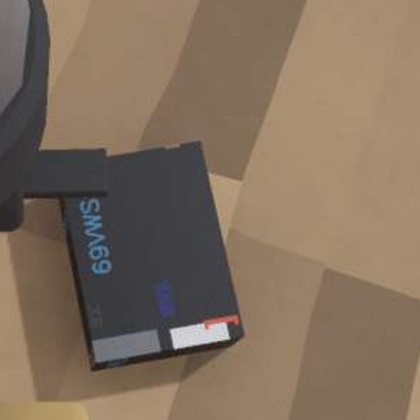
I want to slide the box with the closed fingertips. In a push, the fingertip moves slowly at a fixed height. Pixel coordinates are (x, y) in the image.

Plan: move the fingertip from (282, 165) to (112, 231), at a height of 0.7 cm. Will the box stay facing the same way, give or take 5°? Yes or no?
No

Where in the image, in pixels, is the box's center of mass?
(145, 257)

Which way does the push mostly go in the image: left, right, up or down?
left
